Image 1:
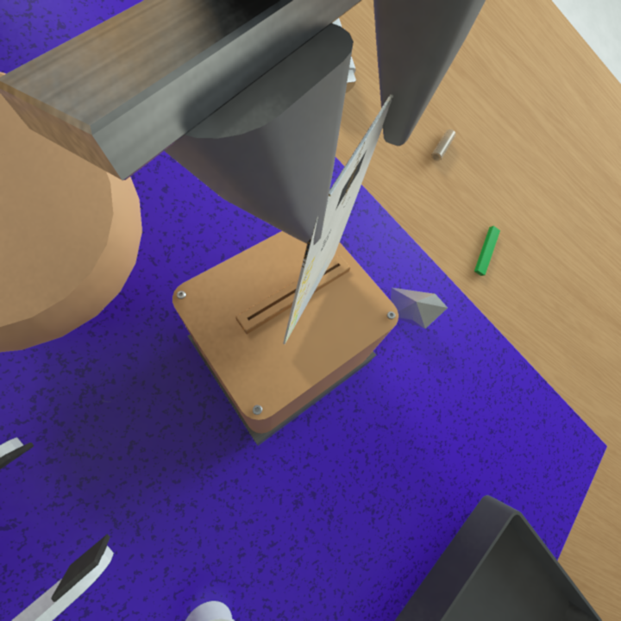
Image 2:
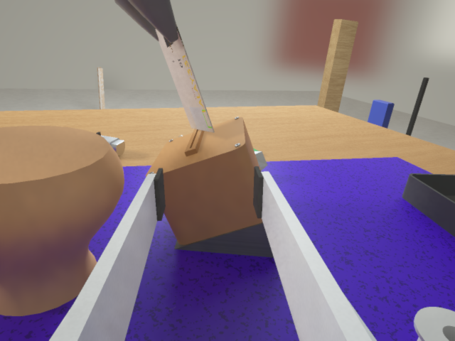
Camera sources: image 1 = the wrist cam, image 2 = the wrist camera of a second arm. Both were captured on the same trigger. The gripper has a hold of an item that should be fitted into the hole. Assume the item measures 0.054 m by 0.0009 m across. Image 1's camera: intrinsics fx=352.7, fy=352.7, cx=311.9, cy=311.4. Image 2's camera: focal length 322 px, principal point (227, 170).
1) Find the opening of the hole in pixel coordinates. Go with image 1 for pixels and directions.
(296, 290)
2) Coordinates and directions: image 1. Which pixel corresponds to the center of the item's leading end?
(310, 296)
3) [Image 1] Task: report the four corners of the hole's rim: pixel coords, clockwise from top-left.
(248, 317), (337, 263), (339, 265), (250, 319)
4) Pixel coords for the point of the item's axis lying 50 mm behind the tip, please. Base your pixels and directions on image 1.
(332, 231)
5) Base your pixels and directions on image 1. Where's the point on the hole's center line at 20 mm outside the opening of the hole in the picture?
(299, 268)
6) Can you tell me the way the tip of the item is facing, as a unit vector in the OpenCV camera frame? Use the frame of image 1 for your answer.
[-0.16, 0.41, 0.90]
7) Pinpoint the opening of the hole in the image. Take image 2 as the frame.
(194, 137)
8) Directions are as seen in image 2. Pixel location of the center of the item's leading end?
(202, 130)
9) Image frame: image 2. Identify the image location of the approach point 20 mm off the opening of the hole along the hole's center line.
(185, 115)
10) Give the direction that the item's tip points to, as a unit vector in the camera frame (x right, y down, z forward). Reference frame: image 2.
[0.32, 0.89, 0.32]
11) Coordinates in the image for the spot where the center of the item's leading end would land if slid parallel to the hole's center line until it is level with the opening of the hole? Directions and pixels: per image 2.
(203, 133)
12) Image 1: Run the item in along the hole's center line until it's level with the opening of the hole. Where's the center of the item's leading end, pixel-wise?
(309, 299)
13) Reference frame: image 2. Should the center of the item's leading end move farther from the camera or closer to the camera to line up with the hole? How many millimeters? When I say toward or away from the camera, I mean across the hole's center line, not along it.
closer, 0.8 mm
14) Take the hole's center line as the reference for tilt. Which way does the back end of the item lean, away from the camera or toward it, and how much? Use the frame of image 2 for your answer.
Away from the camera, 2 degrees.
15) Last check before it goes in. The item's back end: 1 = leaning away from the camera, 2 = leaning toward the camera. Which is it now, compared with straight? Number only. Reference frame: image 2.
1
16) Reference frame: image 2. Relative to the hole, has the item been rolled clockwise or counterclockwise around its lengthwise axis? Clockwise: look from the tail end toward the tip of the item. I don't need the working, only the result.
counterclockwise
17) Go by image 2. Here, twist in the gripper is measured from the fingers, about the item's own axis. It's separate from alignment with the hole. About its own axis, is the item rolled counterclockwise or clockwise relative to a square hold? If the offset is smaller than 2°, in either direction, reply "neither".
counterclockwise
